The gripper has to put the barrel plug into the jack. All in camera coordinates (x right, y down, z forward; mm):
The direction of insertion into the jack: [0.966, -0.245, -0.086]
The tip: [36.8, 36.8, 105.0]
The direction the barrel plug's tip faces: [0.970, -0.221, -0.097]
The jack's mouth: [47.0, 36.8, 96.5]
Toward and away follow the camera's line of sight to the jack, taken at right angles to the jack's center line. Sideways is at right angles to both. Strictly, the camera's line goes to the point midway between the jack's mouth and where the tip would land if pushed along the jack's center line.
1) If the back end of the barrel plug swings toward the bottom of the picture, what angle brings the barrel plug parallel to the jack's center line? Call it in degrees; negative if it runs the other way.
1.5
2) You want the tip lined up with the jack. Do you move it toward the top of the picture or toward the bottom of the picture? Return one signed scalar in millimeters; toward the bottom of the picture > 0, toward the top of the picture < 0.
5
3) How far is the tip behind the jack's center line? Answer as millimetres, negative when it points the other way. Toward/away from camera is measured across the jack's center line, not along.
6
